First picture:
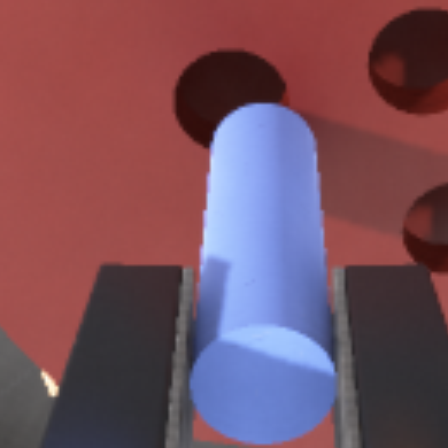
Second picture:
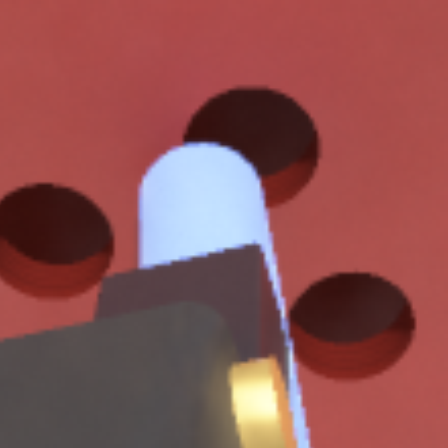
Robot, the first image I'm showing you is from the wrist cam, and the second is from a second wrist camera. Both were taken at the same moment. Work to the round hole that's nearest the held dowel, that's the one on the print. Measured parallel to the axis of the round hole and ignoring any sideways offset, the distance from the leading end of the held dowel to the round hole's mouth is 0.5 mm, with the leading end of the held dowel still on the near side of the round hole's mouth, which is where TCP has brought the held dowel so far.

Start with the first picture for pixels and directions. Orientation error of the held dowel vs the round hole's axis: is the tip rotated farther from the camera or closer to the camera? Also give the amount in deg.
4 degrees farther
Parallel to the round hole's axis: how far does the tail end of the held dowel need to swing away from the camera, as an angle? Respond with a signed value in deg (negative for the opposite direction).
4
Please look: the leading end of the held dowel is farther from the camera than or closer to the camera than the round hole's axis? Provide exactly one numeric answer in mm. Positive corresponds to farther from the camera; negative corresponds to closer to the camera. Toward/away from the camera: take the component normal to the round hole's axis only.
5
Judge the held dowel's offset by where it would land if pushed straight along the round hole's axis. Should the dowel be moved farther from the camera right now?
No
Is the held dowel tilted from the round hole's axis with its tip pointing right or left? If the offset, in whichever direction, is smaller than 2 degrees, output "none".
none
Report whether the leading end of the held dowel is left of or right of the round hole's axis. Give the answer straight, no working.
Right
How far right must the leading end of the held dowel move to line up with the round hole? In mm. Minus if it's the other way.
-4
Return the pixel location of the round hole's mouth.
[231, 102]
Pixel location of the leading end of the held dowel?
[263, 151]
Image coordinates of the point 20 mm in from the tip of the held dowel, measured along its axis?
[263, 239]
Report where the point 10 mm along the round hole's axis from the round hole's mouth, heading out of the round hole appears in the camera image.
[228, 146]
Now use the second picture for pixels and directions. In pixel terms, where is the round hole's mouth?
[251, 150]
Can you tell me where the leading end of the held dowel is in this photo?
[201, 199]
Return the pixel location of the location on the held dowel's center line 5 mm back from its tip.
[203, 225]
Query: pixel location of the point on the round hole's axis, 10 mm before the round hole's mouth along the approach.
[252, 201]
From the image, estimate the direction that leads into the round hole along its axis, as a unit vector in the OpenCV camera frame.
[0.00, -0.36, 0.93]
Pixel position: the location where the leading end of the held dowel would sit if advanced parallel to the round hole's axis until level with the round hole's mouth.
[201, 197]
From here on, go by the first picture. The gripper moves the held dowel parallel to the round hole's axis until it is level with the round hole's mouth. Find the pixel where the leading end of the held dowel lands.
[263, 149]
